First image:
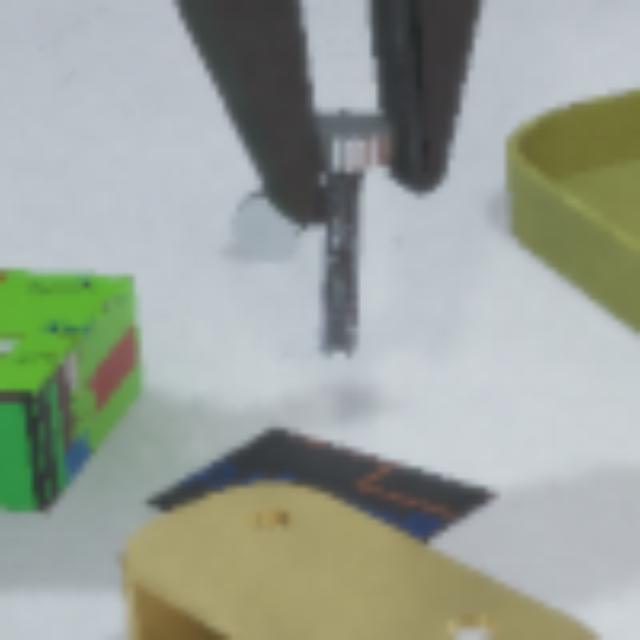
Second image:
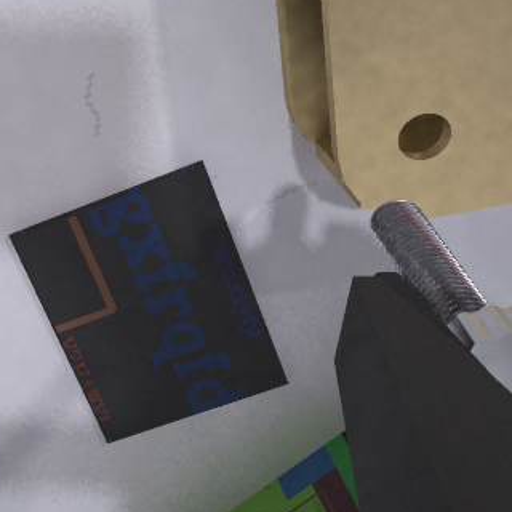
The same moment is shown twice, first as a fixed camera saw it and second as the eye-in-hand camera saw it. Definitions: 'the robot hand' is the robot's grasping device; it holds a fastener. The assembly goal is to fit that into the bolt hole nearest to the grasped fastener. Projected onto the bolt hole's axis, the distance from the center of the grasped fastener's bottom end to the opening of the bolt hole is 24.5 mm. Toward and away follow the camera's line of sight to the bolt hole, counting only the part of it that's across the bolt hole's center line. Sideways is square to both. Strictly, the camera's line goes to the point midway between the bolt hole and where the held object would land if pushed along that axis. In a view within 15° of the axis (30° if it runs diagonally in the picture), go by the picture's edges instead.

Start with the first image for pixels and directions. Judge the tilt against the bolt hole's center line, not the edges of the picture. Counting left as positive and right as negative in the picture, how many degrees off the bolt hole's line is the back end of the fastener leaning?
-5.7°

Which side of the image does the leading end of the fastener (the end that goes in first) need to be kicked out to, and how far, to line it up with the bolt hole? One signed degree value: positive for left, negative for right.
-5.7°

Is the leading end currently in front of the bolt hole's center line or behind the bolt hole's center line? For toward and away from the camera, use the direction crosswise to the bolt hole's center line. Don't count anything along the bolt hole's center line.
behind

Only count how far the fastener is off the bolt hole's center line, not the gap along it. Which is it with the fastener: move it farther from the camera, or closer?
Move it closer to the camera, 6.1 mm.

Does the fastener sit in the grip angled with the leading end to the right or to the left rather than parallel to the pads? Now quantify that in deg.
9.4° left

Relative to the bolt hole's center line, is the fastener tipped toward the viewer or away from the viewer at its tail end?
away

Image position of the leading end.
(336, 352)

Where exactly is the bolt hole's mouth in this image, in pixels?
(267, 520)

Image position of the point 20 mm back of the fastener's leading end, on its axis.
(341, 227)

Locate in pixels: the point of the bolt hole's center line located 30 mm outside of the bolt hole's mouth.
(253, 342)

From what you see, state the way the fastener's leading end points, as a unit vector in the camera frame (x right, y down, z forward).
[0.03, 0.91, 0.42]

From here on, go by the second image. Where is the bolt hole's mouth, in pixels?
(424, 136)

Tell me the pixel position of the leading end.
(395, 219)

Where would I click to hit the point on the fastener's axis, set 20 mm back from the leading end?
(453, 307)

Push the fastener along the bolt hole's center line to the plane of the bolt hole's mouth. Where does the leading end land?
(324, 139)

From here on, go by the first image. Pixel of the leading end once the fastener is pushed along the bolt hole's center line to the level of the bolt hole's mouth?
(346, 496)
